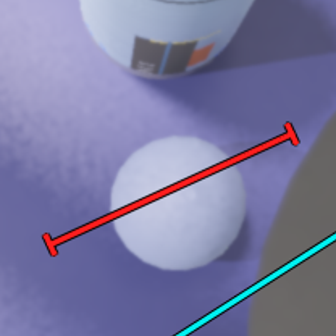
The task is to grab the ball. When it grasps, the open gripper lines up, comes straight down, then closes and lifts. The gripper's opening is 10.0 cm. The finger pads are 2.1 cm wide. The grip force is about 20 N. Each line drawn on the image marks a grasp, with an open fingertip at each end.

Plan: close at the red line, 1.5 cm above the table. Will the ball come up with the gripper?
Yes.
